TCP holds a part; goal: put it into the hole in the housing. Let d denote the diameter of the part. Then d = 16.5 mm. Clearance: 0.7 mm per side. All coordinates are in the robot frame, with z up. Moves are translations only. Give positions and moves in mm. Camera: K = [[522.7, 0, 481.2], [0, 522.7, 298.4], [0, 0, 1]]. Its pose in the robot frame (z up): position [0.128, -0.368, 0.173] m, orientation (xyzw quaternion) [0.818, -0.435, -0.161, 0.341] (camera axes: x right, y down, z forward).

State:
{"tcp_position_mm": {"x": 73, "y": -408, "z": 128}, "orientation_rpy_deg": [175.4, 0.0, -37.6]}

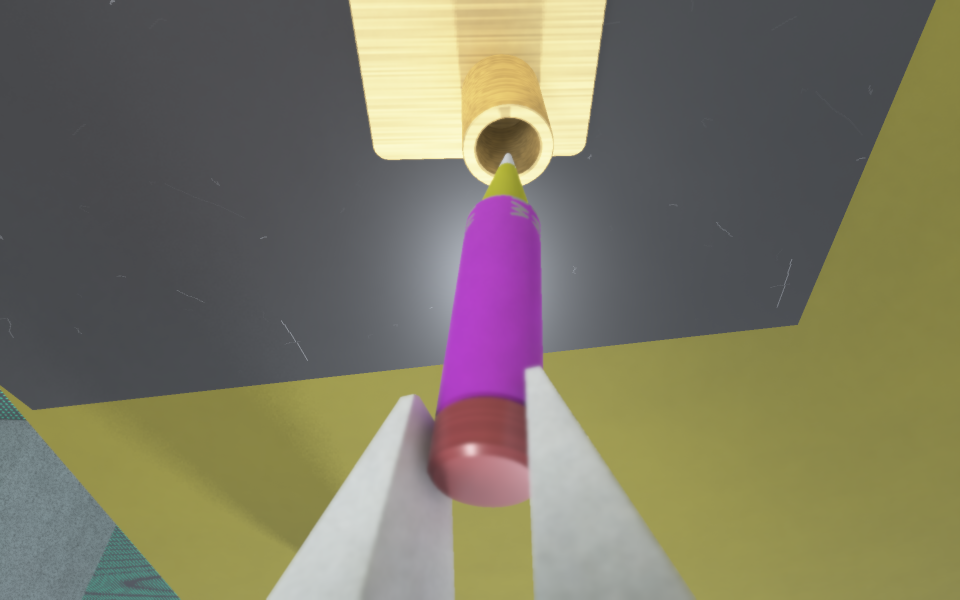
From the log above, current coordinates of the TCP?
{"x": 73, "y": -408, "z": 128}
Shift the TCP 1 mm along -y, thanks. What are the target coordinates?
{"x": 73, "y": -409, "z": 128}
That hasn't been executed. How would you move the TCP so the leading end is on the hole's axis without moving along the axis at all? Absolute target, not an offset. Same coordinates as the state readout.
{"x": 72, "y": -409, "z": 128}
